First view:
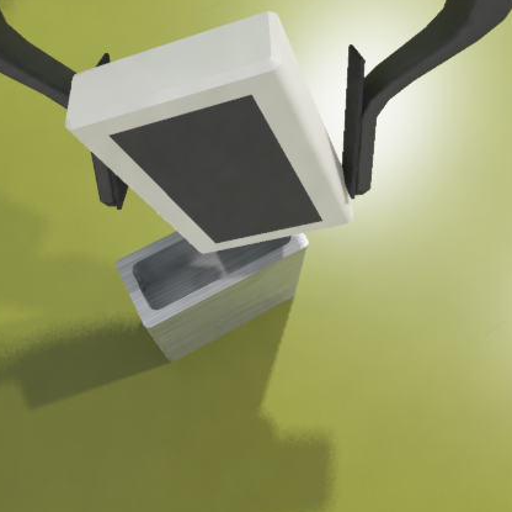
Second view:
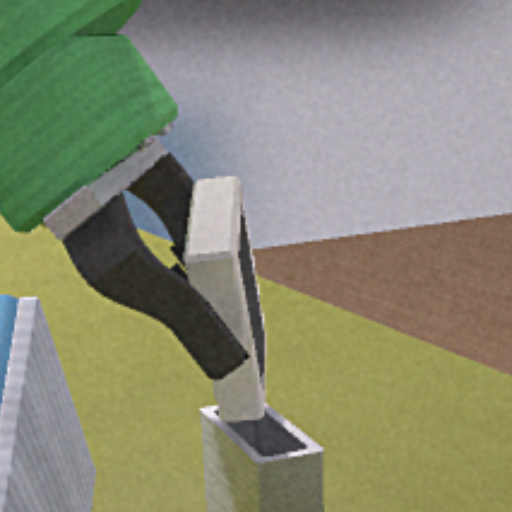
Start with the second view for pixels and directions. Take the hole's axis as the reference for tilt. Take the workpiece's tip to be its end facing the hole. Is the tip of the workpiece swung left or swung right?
It's swung right.
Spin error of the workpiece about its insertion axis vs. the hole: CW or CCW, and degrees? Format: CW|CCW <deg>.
CW 26
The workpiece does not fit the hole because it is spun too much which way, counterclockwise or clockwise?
clockwise
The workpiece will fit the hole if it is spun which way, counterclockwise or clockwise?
counterclockwise
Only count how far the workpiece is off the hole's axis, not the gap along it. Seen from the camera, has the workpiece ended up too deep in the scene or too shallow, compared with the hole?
Too deep
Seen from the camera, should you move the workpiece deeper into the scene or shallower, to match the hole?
Shallower
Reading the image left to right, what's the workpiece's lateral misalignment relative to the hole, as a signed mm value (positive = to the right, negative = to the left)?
-3.4 mm
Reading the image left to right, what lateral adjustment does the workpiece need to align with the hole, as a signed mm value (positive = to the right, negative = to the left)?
+3.4 mm
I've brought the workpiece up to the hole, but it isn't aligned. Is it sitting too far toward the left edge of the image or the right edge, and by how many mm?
The left edge, 3.4 mm
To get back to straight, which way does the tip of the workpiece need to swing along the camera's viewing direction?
Toward the camera
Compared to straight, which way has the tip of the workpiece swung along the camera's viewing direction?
Away from the camera
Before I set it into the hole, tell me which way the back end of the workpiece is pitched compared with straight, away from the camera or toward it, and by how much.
Toward the camera by 20°
